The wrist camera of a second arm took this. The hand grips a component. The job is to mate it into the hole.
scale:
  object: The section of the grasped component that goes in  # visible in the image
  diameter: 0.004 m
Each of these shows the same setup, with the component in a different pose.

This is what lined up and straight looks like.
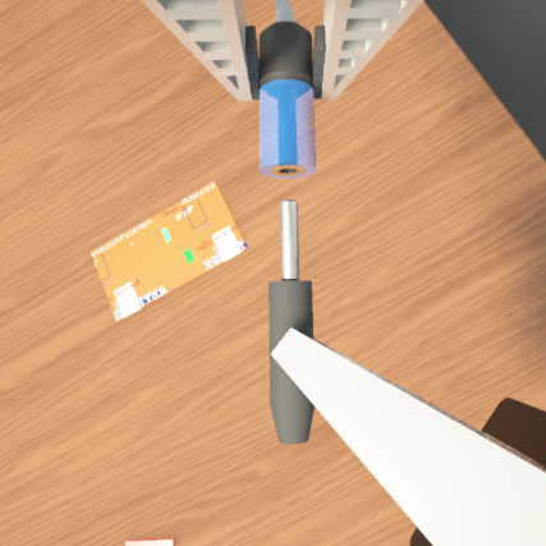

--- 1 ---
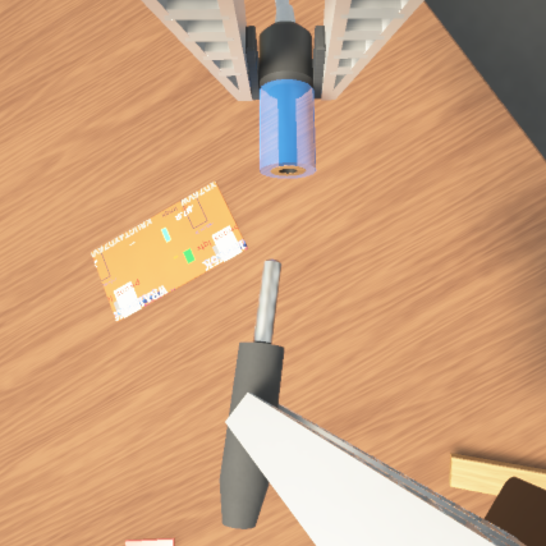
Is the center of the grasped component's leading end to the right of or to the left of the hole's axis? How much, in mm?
Left, 3.7 mm
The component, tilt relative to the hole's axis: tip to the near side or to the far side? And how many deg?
Far side, 9°
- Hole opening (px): x=288, y=170
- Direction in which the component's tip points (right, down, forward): [0.10, -0.93, 0.34]

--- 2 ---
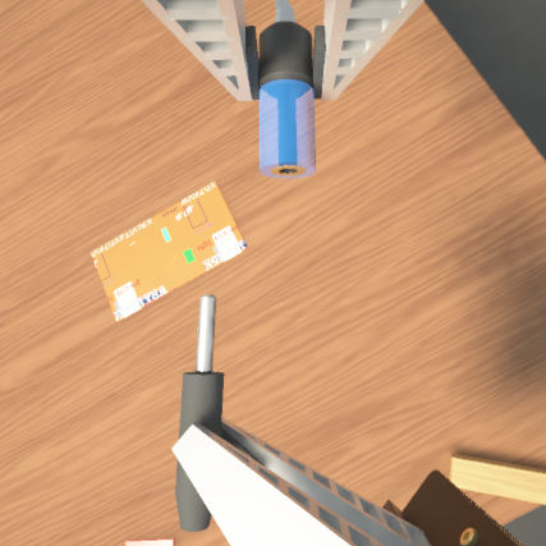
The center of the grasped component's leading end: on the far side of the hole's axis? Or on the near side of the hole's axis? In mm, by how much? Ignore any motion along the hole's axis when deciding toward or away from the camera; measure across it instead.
Far side, 14.9 mm
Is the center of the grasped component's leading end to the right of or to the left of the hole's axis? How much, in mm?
Left, 18.5 mm
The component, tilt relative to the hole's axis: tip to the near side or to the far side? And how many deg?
Far side, 2°
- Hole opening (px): x=288, y=170
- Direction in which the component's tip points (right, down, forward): [0.02, -0.98, 0.22]

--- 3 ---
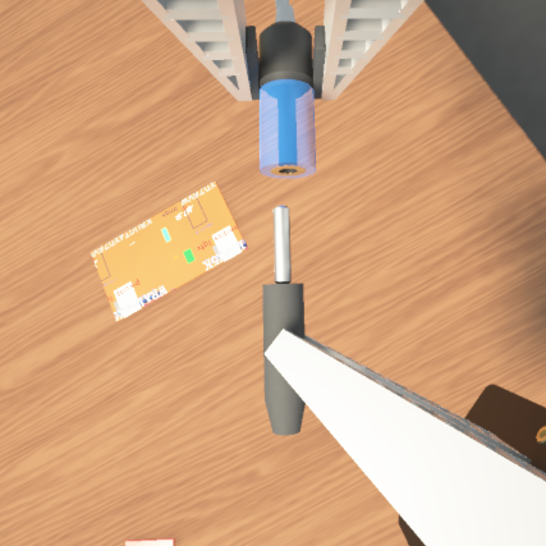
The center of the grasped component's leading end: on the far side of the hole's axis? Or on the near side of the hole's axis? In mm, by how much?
Far side, 5.7 mm
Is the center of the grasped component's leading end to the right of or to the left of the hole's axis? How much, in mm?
Left, 1.8 mm
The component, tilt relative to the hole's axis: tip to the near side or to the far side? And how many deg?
Near side, 3°
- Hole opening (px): x=288, y=170
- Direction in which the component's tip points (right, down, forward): [-0.03, -0.99, 0.14]

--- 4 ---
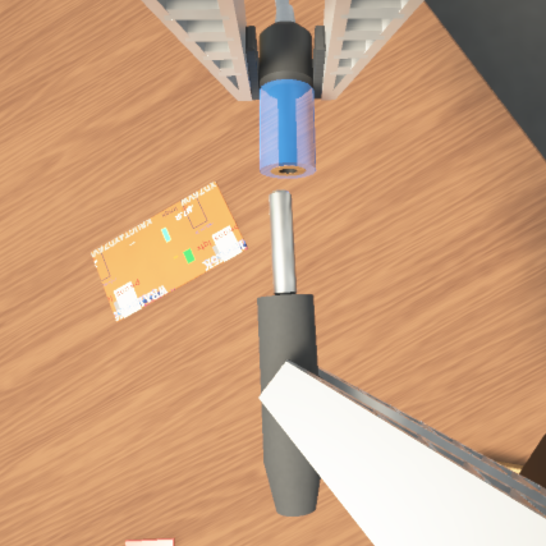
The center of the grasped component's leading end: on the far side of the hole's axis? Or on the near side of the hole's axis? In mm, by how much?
Near side, 23.7 mm
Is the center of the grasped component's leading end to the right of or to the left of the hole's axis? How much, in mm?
Left, 1.7 mm
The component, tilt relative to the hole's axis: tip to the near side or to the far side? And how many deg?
Far side, 1°
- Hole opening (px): x=288, y=170
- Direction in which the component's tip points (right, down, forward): [-0.06, -0.98, 0.21]

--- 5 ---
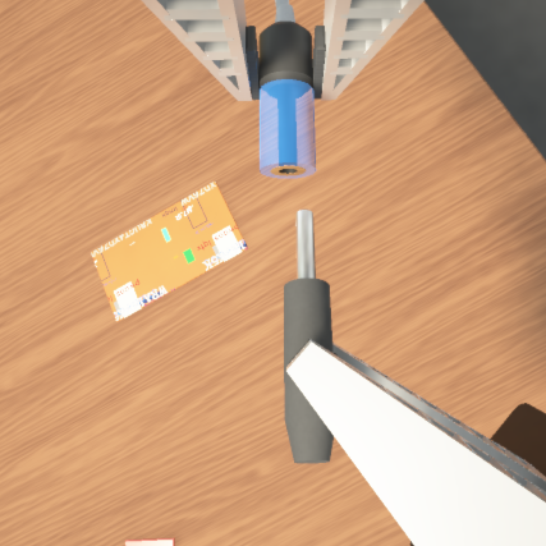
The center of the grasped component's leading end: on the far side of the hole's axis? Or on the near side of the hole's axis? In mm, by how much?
Far side, 0.5 mm
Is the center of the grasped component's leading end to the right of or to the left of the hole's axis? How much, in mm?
Right, 3.4 mm
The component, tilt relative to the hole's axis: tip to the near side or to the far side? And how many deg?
Far side, 20°
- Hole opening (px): x=288, y=170
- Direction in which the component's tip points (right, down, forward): [-0.03, -0.86, 0.51]

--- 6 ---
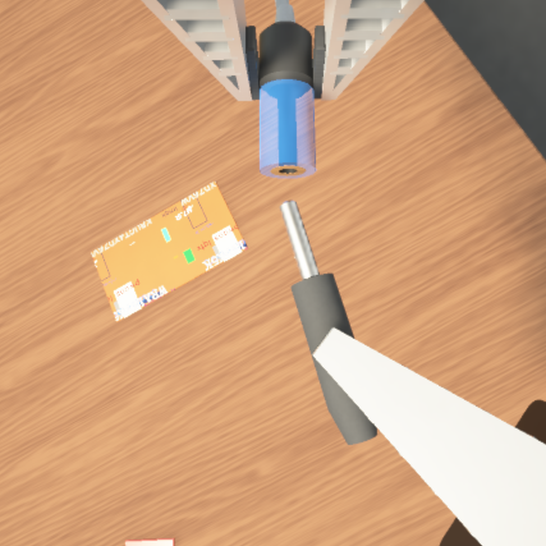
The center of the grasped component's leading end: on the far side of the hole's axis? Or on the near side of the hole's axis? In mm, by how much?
Near side, 1.5 mm
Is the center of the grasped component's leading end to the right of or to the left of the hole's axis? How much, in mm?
Left, 0.3 mm
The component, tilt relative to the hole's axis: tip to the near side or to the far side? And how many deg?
Far side, 6°
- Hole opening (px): x=288, y=170
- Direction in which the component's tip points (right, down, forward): [-0.30, -0.92, 0.26]

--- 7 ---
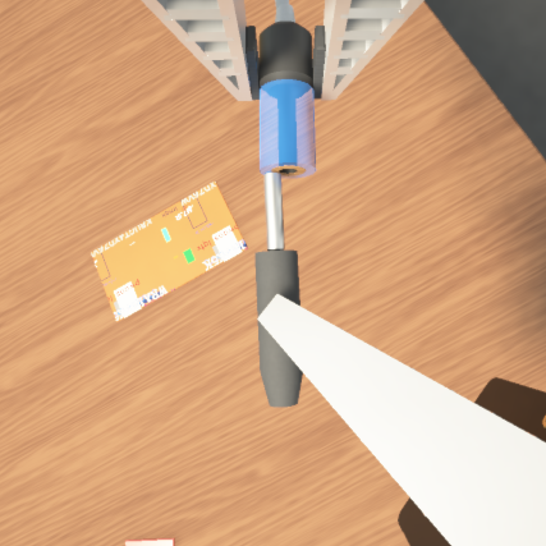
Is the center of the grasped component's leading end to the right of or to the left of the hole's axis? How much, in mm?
Left, 3.6 mm
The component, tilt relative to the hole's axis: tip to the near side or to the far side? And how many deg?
Near side, 3°
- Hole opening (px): x=288, y=170
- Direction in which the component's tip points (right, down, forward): [-0.06, -0.99, 0.13]
